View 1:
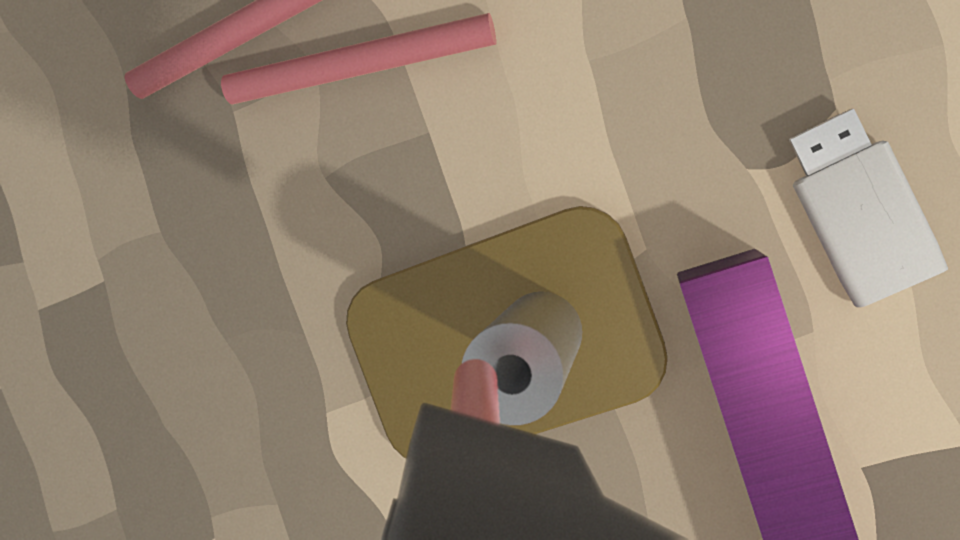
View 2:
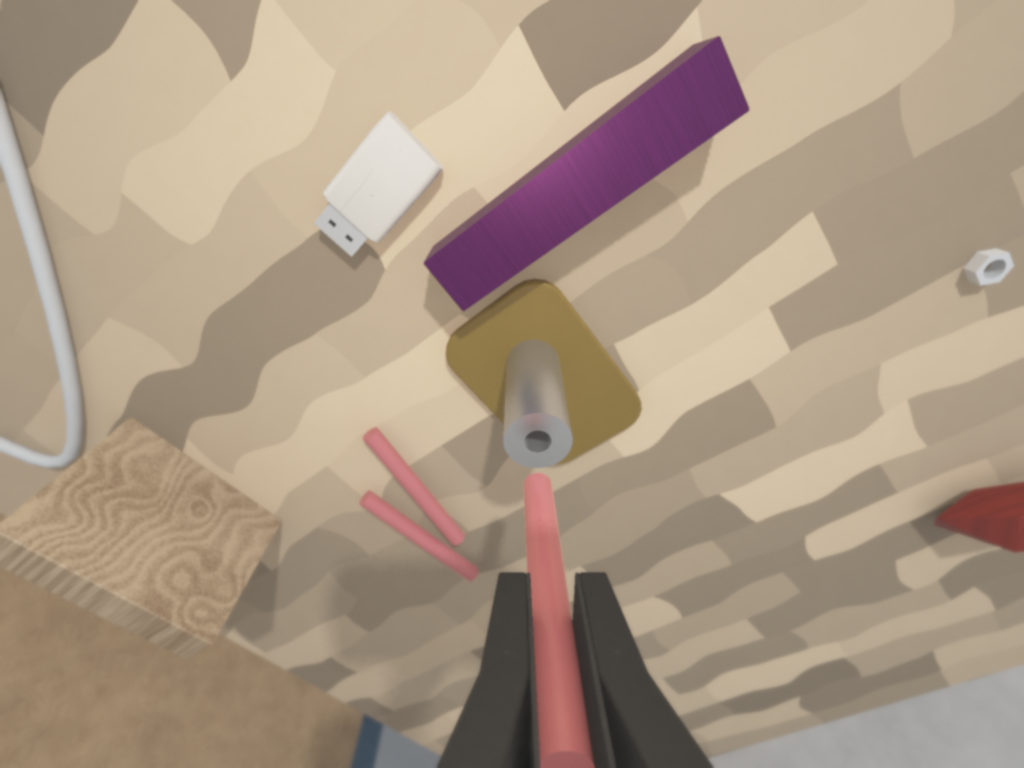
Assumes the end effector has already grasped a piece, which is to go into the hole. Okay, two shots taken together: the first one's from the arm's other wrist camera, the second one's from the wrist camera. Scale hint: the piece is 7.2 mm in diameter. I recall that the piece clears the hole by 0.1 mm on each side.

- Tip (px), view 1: [475, 379]
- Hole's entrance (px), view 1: [511, 374]
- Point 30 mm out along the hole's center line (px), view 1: [479, 419]
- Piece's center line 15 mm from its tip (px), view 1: [474, 409]
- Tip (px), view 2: [537, 485]
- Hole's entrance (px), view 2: [537, 441]
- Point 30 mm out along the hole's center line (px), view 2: [543, 525]
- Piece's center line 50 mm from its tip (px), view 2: [553, 654]
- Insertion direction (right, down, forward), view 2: [0.01, -0.51, 0.86]
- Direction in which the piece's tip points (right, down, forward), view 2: [0.00, -0.32, 0.95]
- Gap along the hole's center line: 12.4 mm
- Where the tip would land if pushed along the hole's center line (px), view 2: [535, 454]
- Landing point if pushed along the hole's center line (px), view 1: [488, 364]
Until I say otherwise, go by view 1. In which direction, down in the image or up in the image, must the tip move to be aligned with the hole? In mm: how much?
Down, 1.8 mm
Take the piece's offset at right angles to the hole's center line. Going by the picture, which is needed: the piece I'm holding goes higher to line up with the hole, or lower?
lower
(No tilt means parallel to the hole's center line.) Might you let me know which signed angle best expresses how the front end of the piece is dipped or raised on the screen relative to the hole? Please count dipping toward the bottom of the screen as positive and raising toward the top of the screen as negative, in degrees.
-4°
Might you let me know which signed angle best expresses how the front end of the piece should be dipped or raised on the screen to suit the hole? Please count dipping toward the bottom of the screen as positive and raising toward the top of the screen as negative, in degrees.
+4°
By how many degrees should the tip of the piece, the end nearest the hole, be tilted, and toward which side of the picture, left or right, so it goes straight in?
11° to the right
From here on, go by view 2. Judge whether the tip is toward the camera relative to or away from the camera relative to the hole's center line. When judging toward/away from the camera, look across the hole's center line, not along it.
Away
